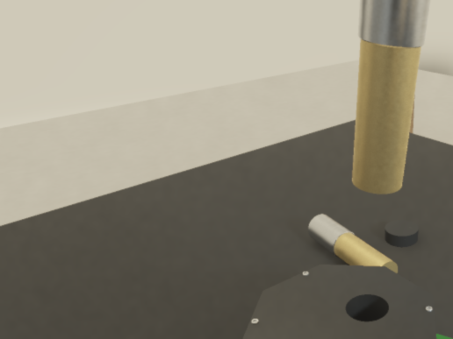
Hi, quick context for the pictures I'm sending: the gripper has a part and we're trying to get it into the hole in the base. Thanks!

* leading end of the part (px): (377, 182)
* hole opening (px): (367, 307)
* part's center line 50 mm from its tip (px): (387, 76)
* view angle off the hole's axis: 51°
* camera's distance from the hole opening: 28.2 cm
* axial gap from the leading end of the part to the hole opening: 85.5 mm
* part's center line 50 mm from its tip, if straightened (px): (376, 74)
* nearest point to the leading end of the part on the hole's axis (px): (363, 180)
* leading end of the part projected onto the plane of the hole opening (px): (377, 309)

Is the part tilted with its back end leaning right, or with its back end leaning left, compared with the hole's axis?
right

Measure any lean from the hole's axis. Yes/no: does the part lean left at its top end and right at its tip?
no

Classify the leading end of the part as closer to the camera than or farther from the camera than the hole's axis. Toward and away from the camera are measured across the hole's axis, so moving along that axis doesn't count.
closer

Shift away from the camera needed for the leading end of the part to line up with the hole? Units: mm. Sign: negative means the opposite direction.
2.0

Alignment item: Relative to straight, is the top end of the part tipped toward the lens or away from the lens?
The top end is tipped 2° toward the lens.
